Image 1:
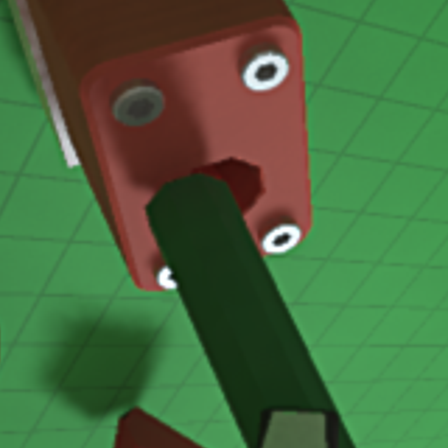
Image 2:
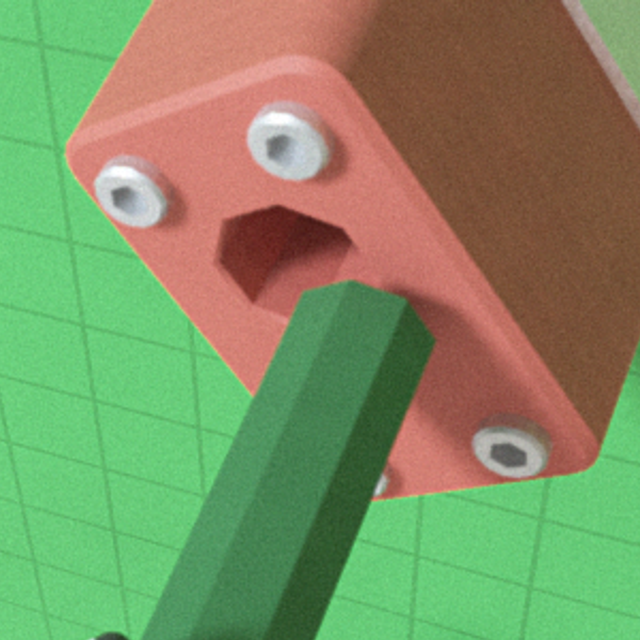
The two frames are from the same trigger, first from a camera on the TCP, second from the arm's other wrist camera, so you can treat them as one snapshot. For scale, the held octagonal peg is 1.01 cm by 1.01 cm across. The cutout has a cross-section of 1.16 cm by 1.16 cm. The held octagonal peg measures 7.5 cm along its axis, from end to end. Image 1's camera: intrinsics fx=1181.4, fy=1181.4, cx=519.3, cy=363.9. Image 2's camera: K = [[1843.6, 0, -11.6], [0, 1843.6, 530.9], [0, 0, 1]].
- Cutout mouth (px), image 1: x=218, y=194
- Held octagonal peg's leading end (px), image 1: x=185, y=201
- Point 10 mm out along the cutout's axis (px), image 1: x=248, y=252
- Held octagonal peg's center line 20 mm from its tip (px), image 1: x=245, y=328
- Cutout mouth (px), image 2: x=294, y=271
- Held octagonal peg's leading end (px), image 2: x=365, y=327
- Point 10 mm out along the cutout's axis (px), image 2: x=246, y=368
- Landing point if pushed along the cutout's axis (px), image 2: x=378, y=299
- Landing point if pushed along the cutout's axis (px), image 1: x=177, y=184

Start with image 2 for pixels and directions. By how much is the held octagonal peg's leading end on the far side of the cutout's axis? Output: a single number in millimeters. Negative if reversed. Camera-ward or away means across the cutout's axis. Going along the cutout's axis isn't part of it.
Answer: -1

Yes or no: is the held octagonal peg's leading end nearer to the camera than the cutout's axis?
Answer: Yes

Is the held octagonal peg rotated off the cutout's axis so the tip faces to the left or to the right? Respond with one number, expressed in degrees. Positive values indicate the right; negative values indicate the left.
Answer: -1

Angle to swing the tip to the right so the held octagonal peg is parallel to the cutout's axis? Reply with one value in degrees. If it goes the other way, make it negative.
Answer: +1
